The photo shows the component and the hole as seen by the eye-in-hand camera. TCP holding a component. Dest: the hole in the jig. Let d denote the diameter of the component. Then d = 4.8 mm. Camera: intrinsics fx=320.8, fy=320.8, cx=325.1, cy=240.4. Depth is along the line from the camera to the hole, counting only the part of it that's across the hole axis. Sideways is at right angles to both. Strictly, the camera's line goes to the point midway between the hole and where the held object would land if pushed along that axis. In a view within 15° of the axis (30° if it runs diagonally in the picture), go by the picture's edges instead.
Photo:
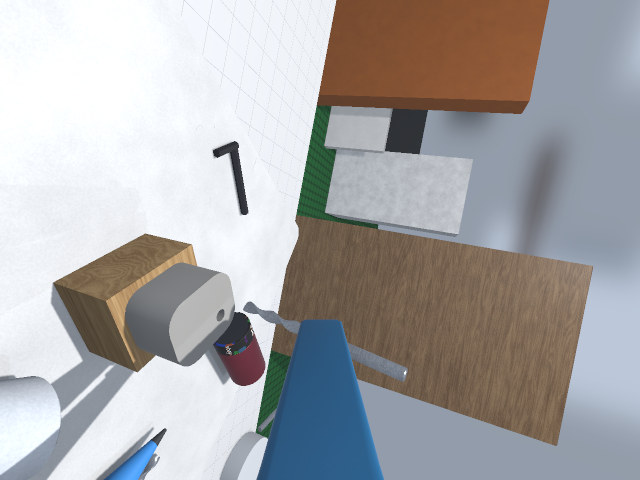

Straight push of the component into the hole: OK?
No. Swing the component's tail end 5.9 deg up in the image and 4.6 deg away from the camera, pivoting on its leading end. Shift the component 6.7 mm down in the image and 7.4 mm toward the camera. Then slide it straight in.
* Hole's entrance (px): (220, 315)
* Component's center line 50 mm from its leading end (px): (350, 351)
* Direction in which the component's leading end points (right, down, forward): [-0.87, -0.25, 0.43]
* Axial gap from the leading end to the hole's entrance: 5.7 mm
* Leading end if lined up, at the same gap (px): (232, 318)
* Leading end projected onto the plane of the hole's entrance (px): (235, 302)
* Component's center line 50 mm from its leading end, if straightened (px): (356, 338)
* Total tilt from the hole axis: 7.5 deg
